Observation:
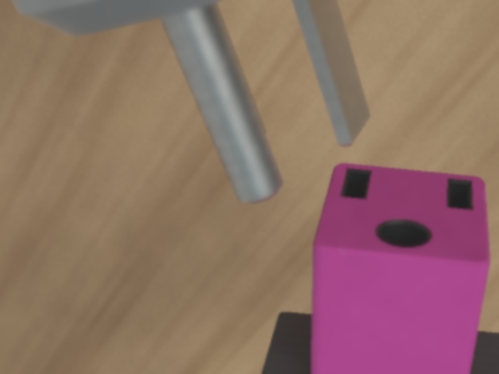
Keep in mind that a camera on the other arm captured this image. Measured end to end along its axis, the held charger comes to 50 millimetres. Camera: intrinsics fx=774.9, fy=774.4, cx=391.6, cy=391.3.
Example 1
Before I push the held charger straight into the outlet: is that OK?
No. Swing the held charger's tail end 19.5 degrees right, pivoting on its tip. Roll it 12.8 degrees counterclockwise, as seen from its tail end. Shift the held charger 0.0135 m right and 0.0076 m away from the camera. Then slide it straight in.
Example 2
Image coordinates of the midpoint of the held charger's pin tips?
(284, 164)
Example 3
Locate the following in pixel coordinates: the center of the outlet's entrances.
(406, 208)
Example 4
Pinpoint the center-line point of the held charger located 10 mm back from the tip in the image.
(247, 66)
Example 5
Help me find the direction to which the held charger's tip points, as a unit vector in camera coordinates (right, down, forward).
[0.26, 0.74, 0.63]
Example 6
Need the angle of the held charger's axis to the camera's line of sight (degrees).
69.1 degrees
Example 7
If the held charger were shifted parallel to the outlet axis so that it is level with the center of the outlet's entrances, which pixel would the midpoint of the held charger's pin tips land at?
(285, 233)
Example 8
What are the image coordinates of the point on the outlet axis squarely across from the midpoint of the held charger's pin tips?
(412, 142)
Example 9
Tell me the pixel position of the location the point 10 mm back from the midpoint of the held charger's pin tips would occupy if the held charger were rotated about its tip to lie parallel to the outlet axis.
(282, 63)
